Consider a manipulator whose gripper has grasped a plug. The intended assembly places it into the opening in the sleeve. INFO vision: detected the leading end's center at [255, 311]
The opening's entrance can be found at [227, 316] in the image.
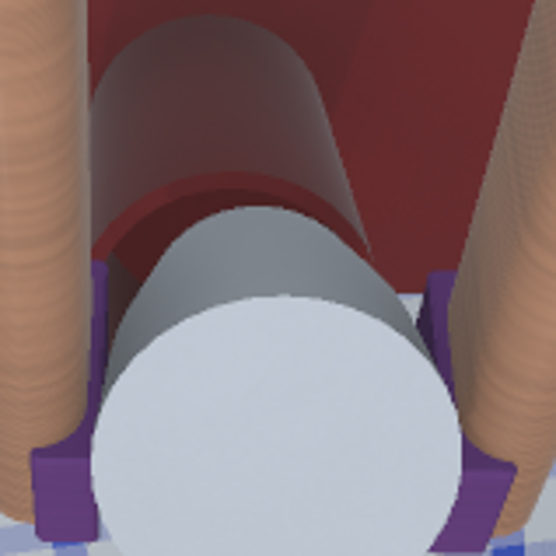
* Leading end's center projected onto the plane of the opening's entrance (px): [250, 279]
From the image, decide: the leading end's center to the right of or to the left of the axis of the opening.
Right
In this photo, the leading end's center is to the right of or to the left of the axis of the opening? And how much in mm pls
Right, 3.4 mm
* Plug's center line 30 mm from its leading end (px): [271, 431]
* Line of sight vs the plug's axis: 23°
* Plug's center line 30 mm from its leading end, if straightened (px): [276, 444]
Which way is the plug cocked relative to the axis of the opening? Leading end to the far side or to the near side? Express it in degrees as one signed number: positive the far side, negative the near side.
3
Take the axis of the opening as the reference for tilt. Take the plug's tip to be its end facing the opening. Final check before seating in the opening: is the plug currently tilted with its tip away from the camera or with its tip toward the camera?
It is tilted with its tip 3° away from the camera.
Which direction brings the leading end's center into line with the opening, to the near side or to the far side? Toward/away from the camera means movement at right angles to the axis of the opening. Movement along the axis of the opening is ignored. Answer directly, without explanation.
Far side
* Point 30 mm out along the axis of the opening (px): [242, 443]
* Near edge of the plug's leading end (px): [242, 207]
